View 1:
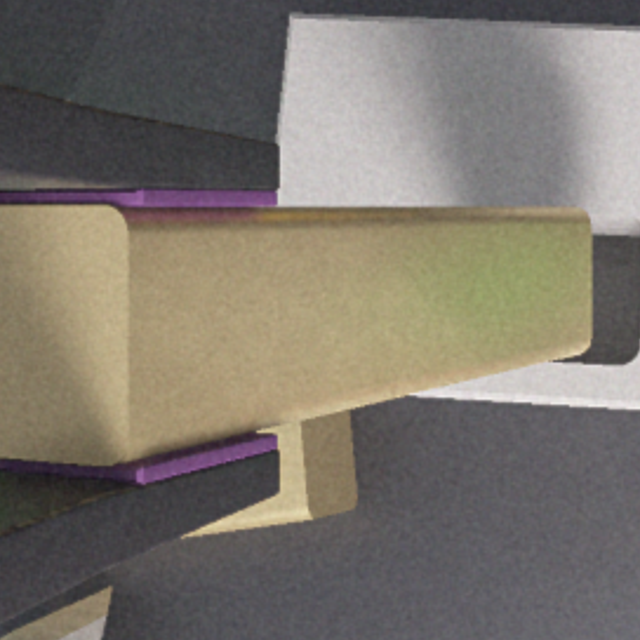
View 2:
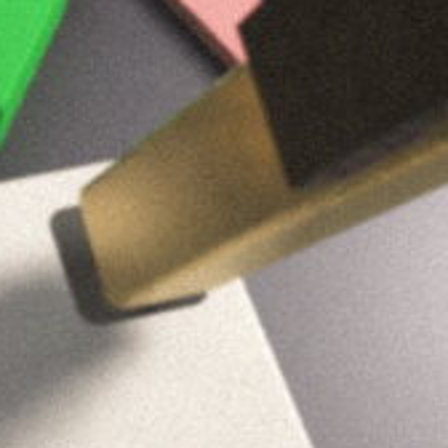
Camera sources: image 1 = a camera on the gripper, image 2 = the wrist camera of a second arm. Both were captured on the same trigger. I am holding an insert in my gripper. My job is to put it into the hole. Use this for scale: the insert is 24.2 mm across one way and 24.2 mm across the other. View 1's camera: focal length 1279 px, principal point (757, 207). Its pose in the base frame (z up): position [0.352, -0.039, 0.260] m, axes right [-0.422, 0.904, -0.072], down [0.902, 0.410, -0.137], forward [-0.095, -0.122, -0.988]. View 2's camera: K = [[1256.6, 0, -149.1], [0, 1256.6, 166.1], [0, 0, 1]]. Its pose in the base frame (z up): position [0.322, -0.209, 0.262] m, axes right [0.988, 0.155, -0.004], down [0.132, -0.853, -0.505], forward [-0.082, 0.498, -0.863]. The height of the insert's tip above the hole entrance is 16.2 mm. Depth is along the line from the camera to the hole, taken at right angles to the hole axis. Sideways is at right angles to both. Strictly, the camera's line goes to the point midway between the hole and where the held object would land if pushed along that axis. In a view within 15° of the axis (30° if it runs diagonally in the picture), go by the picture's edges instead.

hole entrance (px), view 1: (570, 287)
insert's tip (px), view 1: (525, 279)
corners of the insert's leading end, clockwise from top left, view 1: (461, 206), (591, 206), (591, 355), (461, 350)
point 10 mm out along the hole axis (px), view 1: (558, 283)
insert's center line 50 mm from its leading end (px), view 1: (330, 300)
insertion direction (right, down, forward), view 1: [0.07, 0.14, 0.99]
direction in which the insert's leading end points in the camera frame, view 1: [0.33, 0.00, 0.95]
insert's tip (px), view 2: (151, 236)
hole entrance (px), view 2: (127, 255)
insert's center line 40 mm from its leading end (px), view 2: (256, 173)
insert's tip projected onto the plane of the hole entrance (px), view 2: (134, 273)
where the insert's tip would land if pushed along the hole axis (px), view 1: (548, 286)

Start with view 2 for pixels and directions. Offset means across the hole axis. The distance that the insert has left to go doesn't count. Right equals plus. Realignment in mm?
-2.7 mm

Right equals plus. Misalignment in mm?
2.7 mm

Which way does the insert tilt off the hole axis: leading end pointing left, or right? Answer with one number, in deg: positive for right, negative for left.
-16

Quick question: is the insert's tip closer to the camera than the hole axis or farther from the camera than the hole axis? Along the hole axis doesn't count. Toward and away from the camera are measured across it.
closer

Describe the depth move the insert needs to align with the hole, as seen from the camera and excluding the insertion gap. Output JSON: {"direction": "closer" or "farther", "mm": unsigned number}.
{"direction": "farther", "mm": 3.1}

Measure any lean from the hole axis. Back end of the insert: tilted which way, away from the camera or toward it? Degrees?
Toward the camera, 6°

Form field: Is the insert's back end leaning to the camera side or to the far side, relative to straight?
The back end leans 6° to the camera side.

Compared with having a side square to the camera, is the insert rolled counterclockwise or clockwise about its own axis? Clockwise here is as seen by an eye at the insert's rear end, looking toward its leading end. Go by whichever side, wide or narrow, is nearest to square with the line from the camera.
clockwise

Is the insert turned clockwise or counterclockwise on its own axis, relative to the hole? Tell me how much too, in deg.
counterclockwise, 2°

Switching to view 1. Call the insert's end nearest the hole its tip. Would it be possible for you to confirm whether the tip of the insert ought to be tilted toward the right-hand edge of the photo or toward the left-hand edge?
It ought to be tilted toward the left-hand edge.

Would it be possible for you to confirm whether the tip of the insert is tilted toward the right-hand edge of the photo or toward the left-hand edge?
It is tilted toward the right-hand edge.

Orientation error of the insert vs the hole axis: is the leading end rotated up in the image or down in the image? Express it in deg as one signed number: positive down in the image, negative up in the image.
-7
